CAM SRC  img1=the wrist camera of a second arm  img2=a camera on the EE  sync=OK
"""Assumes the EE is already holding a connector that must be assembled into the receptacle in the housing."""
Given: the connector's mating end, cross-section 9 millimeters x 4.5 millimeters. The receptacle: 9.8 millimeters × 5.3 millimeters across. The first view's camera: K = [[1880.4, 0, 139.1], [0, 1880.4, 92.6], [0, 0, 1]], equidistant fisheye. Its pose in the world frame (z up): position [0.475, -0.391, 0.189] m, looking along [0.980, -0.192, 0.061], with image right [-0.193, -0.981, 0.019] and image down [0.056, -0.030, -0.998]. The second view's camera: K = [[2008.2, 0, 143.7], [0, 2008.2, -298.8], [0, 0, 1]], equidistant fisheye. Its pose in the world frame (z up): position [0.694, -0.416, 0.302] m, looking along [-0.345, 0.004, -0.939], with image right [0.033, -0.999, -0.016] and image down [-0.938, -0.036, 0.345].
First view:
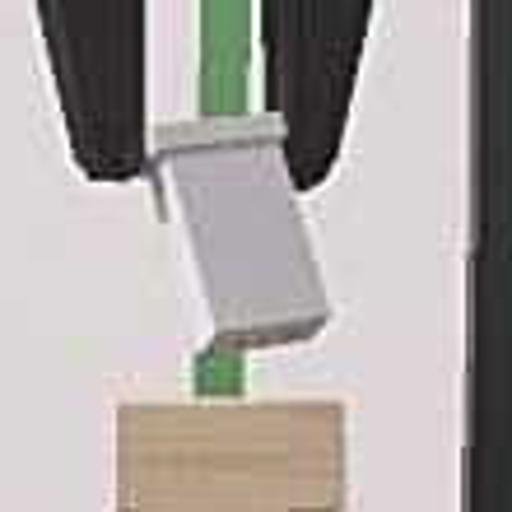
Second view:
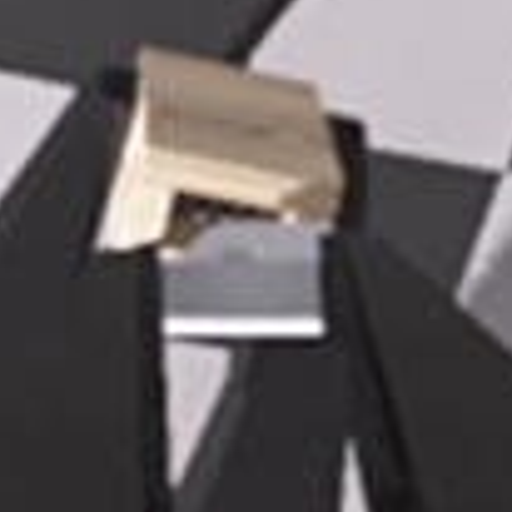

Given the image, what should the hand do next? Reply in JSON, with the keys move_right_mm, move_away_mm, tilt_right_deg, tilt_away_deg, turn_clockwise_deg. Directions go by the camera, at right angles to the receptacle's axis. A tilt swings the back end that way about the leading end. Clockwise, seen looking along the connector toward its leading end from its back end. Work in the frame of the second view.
{"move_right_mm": -3.0, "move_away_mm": -0.2, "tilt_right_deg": 9, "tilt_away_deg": 16, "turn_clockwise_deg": 16}
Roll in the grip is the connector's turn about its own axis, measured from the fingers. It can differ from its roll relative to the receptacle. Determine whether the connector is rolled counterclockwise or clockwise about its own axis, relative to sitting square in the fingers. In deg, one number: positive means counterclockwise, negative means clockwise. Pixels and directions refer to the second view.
0.1
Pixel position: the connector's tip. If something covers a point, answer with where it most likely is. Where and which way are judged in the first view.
(266, 339)
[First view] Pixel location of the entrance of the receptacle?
(227, 405)
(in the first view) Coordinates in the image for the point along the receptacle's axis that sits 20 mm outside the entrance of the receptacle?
(224, 130)
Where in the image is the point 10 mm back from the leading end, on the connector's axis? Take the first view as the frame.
(229, 214)
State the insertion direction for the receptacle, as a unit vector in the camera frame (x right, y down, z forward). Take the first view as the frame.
[0.00, 0.97, -0.25]
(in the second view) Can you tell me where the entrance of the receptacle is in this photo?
(227, 230)
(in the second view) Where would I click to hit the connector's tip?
(270, 253)
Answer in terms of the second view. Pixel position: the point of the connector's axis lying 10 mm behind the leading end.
(253, 278)
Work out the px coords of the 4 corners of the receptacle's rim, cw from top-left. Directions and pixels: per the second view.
(173, 187), (297, 212), (280, 272), (157, 248)
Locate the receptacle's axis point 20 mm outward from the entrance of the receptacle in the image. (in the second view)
(241, 350)
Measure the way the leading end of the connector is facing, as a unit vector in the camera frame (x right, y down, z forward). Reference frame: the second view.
[0.18, 0.10, 0.98]
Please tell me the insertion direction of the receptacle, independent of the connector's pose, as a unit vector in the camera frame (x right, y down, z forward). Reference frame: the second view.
[-0.01, -0.16, 0.99]
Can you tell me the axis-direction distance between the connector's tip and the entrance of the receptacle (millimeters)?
5 mm
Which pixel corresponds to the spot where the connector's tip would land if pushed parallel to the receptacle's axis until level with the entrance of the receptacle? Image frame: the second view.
(266, 227)
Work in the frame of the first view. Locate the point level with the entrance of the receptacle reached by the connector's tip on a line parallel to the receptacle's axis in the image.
(266, 406)
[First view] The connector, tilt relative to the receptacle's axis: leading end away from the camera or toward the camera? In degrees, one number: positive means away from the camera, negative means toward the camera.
-11.2
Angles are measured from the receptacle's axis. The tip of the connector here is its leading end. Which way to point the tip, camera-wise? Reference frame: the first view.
Away from the camera.
